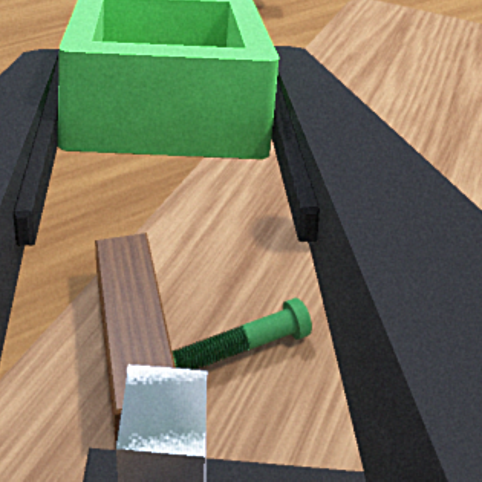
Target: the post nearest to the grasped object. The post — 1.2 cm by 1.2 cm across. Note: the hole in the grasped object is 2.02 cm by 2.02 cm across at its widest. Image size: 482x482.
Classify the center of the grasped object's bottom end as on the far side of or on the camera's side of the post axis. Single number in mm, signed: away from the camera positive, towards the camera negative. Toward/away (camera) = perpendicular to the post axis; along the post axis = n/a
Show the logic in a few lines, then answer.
Leading end at (163, 106), post at (164, 407)
Gap along the axis ≈ 38.4 mm
Pushed straight on, it lands at (165, 302)
Its miss has a component of 104.7 px away from the camera
Scale that way ≈ 5.94 px/mm
Offset = 104.7 / 5.94 = 17.6 mm
Answer: 17.6
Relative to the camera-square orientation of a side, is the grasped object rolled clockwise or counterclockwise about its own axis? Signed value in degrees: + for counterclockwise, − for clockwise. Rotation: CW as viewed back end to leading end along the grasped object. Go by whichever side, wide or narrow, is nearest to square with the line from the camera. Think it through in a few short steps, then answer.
Across its leading end, its midline runs from (69, 102) to (255, 111)
Square to the camera, that would run from (70, 101) to (256, 112)
So it's rolled about 2° counterclockwise
Answer: 2
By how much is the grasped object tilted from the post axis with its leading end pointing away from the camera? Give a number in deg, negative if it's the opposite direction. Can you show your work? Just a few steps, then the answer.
If it were straight, the grasped object would be seen about 56° from end-on
It's seen about 64° from end-on
Its back end leans 64 - 56 = 8° away from the camera, so its leading end points towards the camera
Answer: -8
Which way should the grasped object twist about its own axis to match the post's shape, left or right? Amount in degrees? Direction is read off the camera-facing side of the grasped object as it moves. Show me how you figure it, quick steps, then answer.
Across its leading end, its midline runs from (69, 102) to (255, 111)
Matched to the post, that would run from (71, 98) to (256, 115)
So it's rolled about 5° right
Answer: 5 deg left
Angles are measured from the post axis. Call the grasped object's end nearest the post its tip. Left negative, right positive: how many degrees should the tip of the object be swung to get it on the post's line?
4°
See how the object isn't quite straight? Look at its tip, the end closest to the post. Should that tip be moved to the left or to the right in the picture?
Right
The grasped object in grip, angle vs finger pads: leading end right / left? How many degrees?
4 deg left
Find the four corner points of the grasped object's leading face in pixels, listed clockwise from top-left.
(80, 65), (244, 73), (271, 161), (55, 152)
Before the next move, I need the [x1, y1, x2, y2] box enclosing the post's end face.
[116, 365, 207, 456]
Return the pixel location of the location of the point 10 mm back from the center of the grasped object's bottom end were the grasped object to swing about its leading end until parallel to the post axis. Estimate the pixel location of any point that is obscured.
(162, 47)
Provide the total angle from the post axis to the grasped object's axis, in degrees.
8
